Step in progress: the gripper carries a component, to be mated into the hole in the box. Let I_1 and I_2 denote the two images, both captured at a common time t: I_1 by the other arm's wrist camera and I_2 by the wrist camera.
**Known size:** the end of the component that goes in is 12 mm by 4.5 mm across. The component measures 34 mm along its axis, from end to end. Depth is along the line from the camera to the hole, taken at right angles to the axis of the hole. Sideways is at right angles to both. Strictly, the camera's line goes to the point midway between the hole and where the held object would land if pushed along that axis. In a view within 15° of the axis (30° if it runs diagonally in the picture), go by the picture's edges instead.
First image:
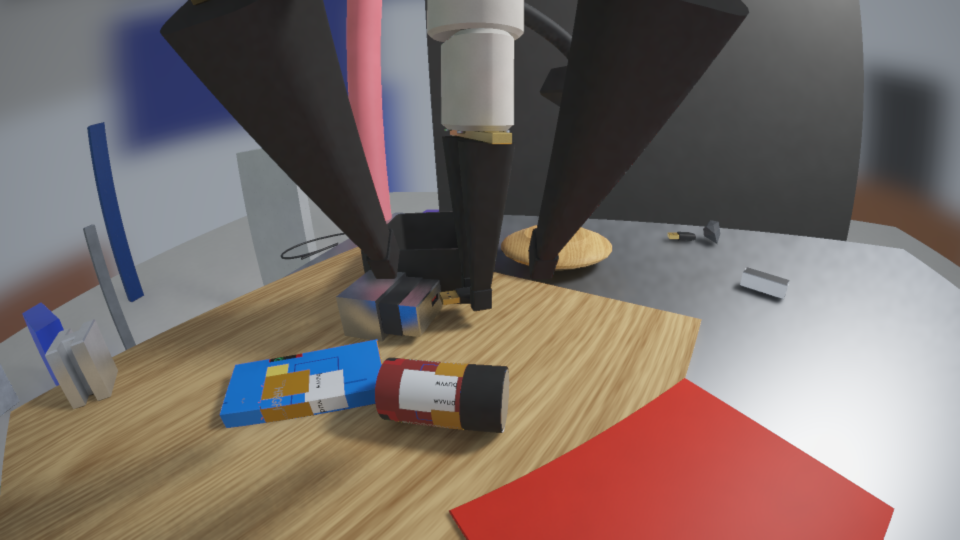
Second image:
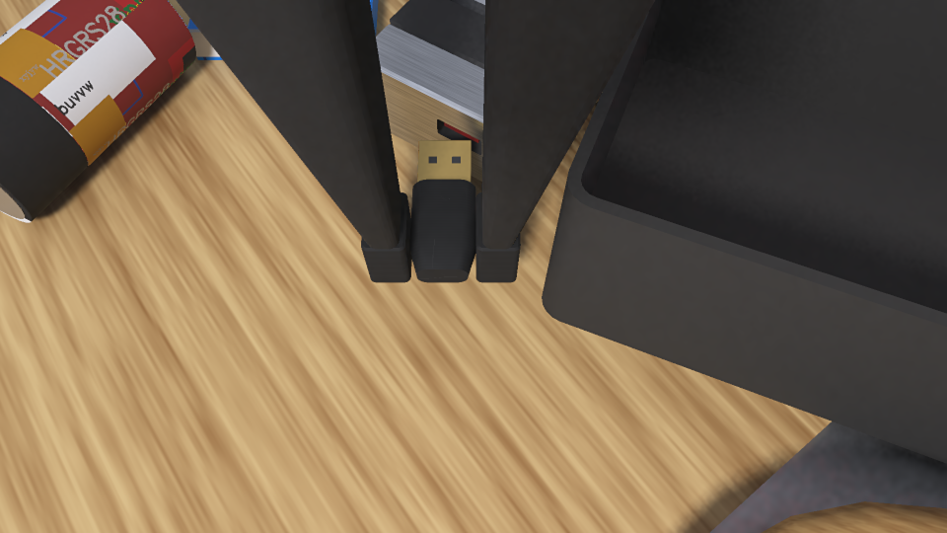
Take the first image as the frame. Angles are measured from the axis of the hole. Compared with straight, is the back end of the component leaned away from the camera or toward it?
Away from the camera
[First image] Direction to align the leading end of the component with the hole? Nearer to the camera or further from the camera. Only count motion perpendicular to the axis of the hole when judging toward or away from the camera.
Further
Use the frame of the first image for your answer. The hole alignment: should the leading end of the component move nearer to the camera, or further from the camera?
Further
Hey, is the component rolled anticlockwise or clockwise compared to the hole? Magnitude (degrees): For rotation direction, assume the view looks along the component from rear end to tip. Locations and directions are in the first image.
0°
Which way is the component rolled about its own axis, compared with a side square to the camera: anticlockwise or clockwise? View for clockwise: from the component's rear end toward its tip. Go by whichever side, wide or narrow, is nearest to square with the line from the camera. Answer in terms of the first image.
Anticlockwise
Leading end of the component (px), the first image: (441, 298)
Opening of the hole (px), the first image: (434, 300)
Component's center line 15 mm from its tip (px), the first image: (461, 296)
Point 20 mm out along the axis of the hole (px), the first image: (461, 302)
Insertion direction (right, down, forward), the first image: [-0.96, -0.06, 0.26]
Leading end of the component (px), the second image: (445, 145)
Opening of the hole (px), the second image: (459, 137)
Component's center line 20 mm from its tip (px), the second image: (443, 219)
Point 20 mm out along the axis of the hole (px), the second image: (410, 194)
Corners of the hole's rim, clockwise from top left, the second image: (436, 118), (482, 141), (481, 155), (437, 133)
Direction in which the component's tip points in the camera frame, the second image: [0.00, -0.89, 0.46]
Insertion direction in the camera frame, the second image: [0.54, -0.72, 0.43]
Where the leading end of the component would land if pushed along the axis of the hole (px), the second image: (457, 131)
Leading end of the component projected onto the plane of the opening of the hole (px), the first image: (434, 298)
